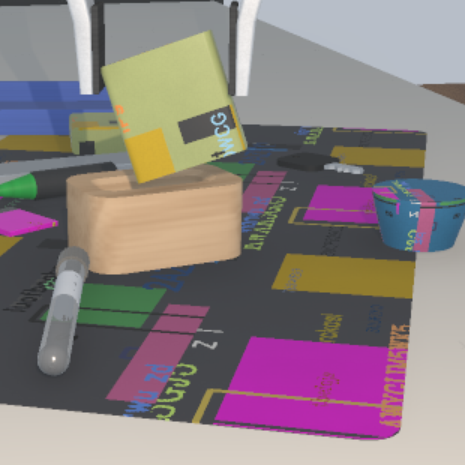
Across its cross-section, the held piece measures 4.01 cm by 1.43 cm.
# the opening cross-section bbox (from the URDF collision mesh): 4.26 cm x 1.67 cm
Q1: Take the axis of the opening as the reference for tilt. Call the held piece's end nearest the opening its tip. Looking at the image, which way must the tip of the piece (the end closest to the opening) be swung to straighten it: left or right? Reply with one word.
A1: left
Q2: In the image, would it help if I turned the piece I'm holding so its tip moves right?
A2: No
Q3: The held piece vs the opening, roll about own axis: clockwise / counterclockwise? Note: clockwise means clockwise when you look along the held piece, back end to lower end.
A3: Clockwise
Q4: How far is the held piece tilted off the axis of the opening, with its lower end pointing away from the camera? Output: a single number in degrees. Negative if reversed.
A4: -6
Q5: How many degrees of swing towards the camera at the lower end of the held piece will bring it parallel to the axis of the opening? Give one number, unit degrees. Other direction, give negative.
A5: -6
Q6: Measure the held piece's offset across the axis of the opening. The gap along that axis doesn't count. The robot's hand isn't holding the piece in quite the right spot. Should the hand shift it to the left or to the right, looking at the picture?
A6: It should shift it to the left.
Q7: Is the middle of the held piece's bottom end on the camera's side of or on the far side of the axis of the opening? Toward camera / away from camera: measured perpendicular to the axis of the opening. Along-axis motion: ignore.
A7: Camera's side
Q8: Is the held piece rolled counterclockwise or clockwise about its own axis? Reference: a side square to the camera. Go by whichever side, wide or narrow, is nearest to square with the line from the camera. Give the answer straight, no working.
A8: Clockwise
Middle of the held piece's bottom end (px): (192, 164)
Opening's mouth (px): (153, 179)
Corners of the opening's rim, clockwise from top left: (91, 180), (196, 169), (215, 178), (108, 190)
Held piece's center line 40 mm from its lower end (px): (157, 54)
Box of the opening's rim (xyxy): [91, 169, 215, 190]
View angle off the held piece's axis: 84 degrees
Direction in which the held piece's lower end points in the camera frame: [0.32, 0.92, 0.21]
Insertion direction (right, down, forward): [0.01, 0.94, 0.34]
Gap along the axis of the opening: 8.9 mm
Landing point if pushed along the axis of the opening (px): (192, 189)
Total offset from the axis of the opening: 20.4 mm
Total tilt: 19 degrees
